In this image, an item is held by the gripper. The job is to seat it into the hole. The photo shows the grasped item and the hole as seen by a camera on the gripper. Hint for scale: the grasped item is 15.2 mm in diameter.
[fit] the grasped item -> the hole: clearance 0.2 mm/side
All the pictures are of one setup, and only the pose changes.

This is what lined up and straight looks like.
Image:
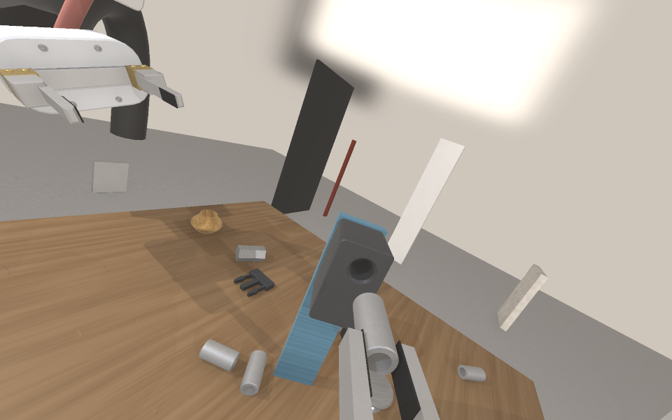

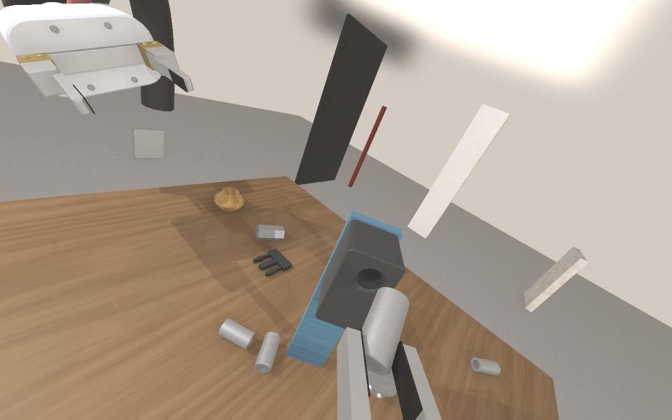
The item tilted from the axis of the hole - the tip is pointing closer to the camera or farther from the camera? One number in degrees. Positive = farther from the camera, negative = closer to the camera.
-10.6
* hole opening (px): (369, 280)
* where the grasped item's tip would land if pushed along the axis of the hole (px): (388, 266)

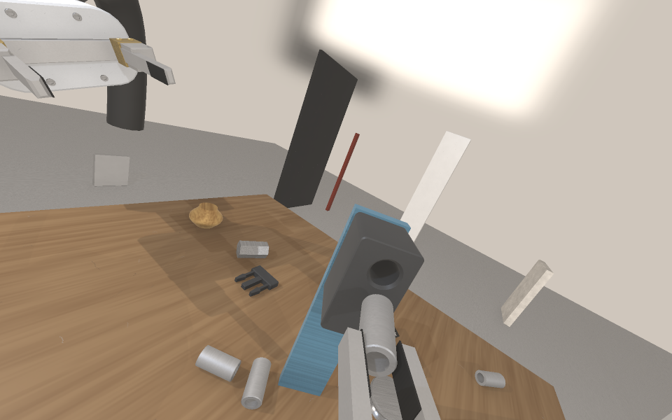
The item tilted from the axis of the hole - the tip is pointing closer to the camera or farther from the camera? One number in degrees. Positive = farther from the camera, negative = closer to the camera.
+5.8
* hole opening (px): (385, 274)
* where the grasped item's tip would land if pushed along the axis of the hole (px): (374, 294)

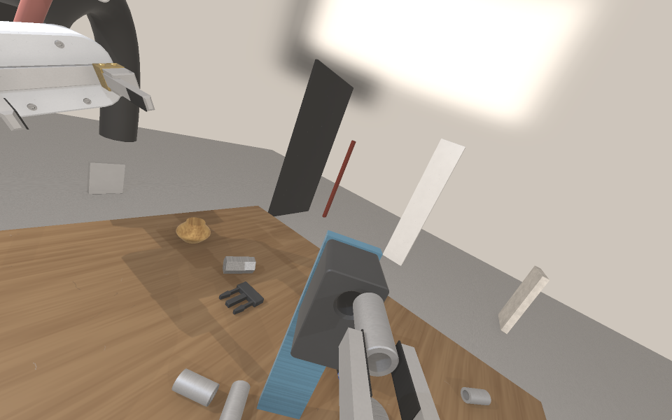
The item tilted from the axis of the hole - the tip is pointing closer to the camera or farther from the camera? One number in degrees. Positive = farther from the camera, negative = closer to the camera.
0.0
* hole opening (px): (351, 305)
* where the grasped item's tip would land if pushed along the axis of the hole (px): (367, 299)

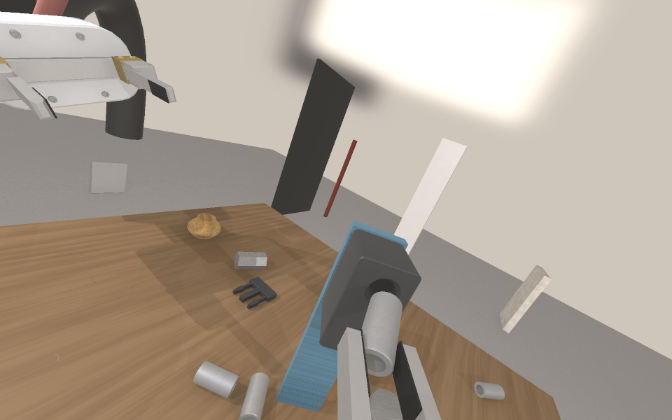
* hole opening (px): (382, 293)
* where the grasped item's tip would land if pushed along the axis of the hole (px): (382, 293)
